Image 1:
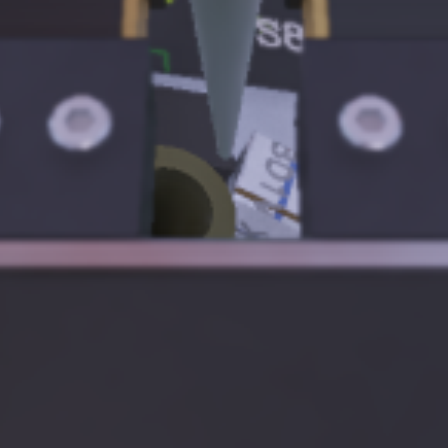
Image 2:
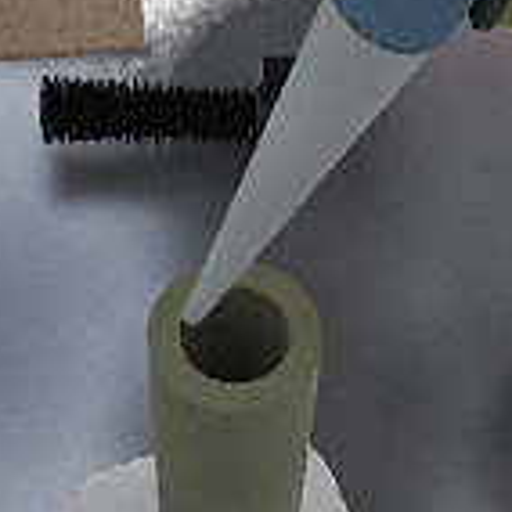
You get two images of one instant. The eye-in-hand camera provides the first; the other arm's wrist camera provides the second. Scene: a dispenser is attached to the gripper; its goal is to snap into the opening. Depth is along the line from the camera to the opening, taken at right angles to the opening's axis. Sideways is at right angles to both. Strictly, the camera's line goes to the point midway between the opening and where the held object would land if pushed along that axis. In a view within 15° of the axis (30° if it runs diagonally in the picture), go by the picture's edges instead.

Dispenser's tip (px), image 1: [225, 152]
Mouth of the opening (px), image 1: [170, 206]
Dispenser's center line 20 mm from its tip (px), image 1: [225, 67]
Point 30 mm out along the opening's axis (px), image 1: [250, 75]
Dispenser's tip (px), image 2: [191, 317]
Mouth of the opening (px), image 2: [235, 334]
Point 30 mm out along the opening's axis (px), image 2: [240, 166]
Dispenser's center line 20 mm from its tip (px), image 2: [266, 199]
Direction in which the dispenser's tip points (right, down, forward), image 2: [-0.40, 0.49, 0.78]
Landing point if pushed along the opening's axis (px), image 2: [192, 362]
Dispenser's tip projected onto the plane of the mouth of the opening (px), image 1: [202, 188]
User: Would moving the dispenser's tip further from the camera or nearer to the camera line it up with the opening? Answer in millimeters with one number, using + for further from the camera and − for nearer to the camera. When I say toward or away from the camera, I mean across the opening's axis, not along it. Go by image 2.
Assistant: +4
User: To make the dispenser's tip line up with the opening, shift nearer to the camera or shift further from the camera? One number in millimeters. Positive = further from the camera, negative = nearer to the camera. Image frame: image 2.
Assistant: +4
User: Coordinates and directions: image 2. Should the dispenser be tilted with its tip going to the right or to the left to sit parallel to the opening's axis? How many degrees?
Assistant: 20 deg right
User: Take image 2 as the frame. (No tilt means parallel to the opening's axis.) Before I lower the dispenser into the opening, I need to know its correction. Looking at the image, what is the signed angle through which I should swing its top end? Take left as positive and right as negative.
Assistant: 20°
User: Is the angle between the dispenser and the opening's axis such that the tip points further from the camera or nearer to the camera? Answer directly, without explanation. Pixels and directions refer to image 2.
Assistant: Nearer
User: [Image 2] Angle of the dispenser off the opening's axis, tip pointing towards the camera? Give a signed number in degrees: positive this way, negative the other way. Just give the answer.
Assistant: +4
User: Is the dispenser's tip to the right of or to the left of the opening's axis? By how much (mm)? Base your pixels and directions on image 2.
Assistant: 5 mm left
